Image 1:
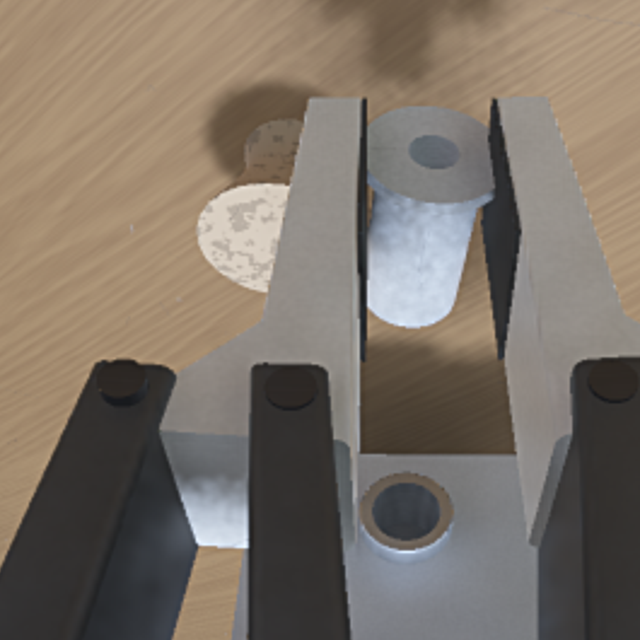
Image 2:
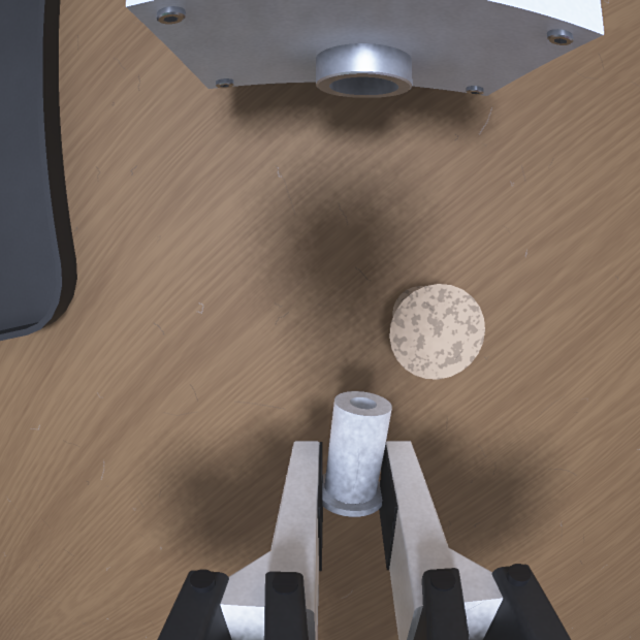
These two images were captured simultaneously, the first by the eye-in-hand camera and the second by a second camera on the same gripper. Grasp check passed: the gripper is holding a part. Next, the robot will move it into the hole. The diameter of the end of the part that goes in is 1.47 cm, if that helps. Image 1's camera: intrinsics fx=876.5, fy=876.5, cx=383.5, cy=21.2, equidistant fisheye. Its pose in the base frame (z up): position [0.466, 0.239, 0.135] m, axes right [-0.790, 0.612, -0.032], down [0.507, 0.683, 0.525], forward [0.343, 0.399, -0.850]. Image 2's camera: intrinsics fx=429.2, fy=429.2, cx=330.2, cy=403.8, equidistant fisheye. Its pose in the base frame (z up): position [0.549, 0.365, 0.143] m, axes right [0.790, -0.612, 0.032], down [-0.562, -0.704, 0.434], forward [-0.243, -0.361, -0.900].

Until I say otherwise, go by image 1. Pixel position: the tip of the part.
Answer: [408, 290]
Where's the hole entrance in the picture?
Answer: [406, 511]
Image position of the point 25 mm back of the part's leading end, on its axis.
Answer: [430, 172]
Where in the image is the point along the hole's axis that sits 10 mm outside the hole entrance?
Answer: [407, 490]
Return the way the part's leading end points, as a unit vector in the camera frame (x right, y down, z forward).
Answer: [-0.10, 0.84, 0.54]
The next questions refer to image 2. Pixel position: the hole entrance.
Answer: [364, 86]
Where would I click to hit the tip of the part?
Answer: [363, 403]
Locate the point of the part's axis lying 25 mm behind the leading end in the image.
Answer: [351, 483]
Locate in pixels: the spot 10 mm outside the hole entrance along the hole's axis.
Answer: [364, 128]
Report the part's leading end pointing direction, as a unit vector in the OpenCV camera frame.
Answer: [0.10, -0.90, -0.42]
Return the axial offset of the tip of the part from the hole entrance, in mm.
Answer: 75.6 mm
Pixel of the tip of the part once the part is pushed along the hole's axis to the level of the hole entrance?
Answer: [368, 87]
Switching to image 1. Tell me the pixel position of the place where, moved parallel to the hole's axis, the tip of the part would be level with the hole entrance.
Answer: [401, 507]
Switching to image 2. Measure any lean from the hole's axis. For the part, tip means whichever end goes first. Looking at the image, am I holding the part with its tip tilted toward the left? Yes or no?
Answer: No
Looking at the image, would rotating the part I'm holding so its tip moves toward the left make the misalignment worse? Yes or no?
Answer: No
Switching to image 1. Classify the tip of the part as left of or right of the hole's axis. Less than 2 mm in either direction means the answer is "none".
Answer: none
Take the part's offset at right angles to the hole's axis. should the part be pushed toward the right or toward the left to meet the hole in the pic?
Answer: toward the right
